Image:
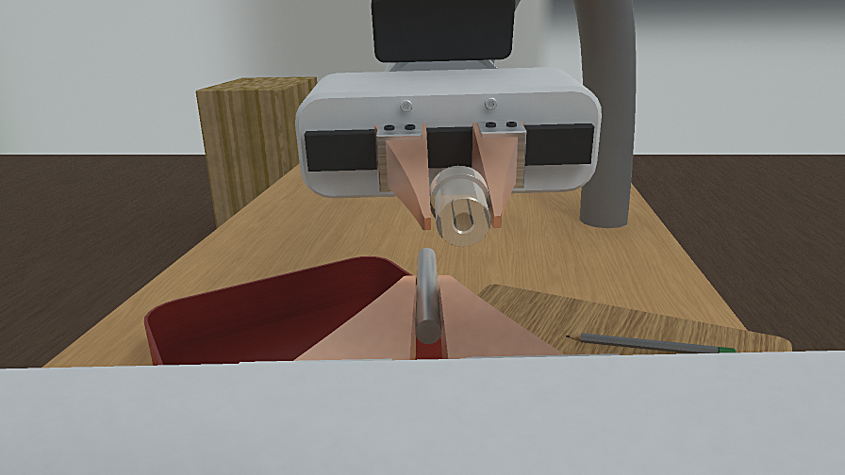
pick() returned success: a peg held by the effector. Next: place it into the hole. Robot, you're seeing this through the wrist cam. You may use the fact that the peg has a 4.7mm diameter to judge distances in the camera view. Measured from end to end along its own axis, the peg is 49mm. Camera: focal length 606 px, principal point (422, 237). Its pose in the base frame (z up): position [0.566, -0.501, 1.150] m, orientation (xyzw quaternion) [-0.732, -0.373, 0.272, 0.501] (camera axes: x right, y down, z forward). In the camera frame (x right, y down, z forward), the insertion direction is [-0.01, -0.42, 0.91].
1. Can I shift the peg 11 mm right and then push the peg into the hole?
Not yet. Swing the peg's back end 10.6° away from the camera, pivoting on its tip. Then make that move, and push it straight in.
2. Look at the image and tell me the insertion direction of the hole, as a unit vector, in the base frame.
[-0.82, 0.57, 0.07]
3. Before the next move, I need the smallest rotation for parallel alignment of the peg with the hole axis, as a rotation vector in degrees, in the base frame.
[6, 9, 0]
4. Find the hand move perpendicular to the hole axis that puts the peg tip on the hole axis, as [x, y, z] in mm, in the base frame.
[6.2, 8.9, 1.0]
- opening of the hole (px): (463, 223)
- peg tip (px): (426, 256)
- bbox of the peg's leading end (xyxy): [417, 247, 435, 265]
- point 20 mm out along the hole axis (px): (469, 254)
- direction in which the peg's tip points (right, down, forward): [0.00, -0.24, 0.97]
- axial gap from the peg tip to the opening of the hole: 19 mm
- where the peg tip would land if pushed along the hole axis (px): (425, 227)
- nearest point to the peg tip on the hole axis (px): (469, 251)
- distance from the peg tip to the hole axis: 11 mm
